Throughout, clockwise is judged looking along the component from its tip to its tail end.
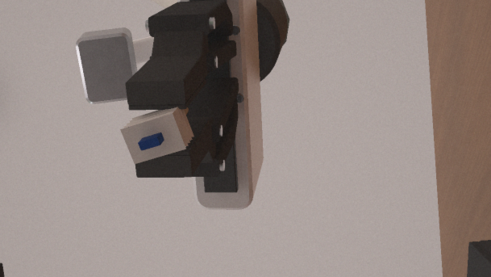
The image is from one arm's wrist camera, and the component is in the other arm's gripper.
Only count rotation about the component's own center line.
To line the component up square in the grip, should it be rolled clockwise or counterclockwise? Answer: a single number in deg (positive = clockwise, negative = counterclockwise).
+16
